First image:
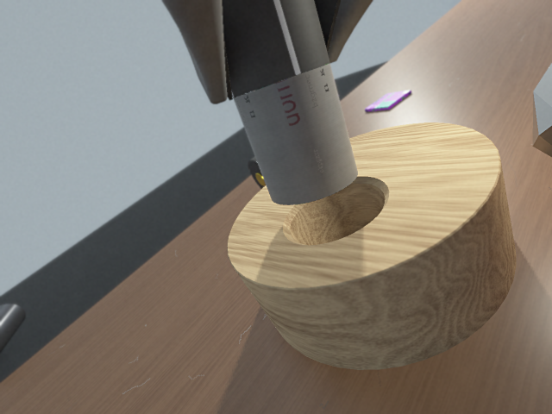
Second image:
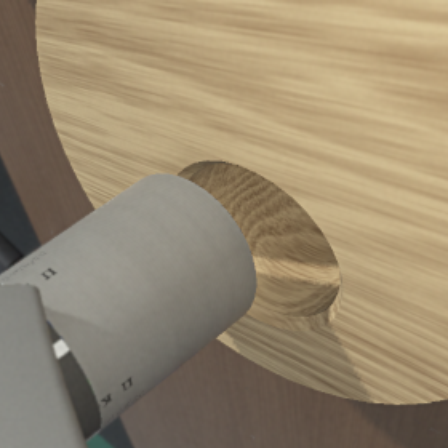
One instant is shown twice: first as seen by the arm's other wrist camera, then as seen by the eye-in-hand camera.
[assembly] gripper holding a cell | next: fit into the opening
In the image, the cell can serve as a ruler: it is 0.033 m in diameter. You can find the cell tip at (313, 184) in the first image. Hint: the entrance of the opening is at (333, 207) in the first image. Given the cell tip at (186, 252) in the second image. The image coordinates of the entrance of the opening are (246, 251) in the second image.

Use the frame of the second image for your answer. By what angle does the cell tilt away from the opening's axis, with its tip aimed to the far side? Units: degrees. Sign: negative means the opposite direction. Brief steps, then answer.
If it were straight, the cell would be seen about 63° from end-on
It's seen about 56° from end-on
Its tail end leans 63 - 56 = 7° to the near side, so its tip points to the far side
So: 7
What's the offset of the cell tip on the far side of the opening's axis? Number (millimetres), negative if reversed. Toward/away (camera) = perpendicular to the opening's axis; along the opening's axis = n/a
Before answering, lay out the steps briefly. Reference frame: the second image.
The second image: tip at (186, 252), opening at (246, 251)
The first image: tip at (313, 184), opening at (333, 207)
Let g be the gap along the axis, d the offset away from the second image's camera, and s the offset downward in the second image
s ≈ -7.7 mm
In the second image it looks 7.7 mm out along the axis: 0.86 g + 0.51 d + 0.02 s = 7.7
In the first image it looks -2.9 mm across the axis (right is positive): -0.99 d + 0.1 s = -2.9
Solving: g = 7.9 mm, d = 2.2 mm
So: 2.2
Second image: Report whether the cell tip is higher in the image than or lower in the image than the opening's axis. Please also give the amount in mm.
7.7 mm higher
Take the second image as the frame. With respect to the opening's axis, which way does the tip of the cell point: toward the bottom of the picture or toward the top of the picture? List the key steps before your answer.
Tip at (186, 252)
30 mm back along its center line: (69, 338)
If it were straight, that would be at (72, 351)
The difference has a component of 11.2 px toward the top of the picture
At about 5.38 px/mm, that's 11.2 / 5.38 = 2.1 mm
Its tail end leans asin(2.1 / 30) = 4° that way, so its tip points toward the bottom of the picture
So: Down
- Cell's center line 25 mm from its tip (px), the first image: (292, 118)
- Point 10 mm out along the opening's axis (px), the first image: (322, 184)
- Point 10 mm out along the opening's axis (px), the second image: (209, 284)
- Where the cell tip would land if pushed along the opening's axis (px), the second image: (215, 226)
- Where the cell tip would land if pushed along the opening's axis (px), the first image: (321, 201)
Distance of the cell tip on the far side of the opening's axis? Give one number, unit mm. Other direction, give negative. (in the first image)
7.4
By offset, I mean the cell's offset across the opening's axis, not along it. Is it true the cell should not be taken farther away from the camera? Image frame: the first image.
Yes
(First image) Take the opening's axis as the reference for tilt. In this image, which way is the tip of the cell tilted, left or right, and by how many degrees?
Left, 7 degrees
